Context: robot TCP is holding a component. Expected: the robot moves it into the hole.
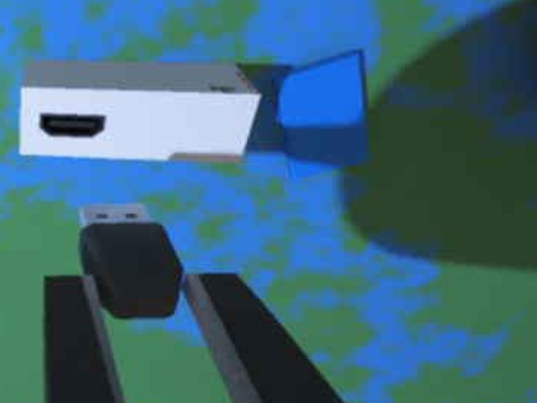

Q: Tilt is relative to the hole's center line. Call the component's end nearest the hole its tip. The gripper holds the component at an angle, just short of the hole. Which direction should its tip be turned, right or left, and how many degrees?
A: Right, 7 degrees
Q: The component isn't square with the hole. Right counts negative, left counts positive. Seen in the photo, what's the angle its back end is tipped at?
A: -7°
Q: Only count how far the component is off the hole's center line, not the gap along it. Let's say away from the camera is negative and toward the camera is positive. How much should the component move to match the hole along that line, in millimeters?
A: +12.3 mm
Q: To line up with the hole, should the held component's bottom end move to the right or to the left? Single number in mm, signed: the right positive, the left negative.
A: -6.5
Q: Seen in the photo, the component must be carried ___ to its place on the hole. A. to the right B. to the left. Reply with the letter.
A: B
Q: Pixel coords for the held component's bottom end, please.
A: [110, 211]
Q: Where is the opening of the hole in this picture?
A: [71, 125]
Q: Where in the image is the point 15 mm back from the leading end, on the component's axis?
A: [127, 260]
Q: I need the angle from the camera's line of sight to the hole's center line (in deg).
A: 29
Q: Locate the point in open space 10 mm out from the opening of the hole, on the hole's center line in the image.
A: [73, 146]
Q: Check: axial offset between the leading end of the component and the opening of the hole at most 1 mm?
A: no
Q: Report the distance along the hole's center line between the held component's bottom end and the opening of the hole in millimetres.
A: 19.5 mm
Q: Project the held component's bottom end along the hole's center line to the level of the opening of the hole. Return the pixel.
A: [102, 163]
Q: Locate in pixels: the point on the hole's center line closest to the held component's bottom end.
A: [75, 169]
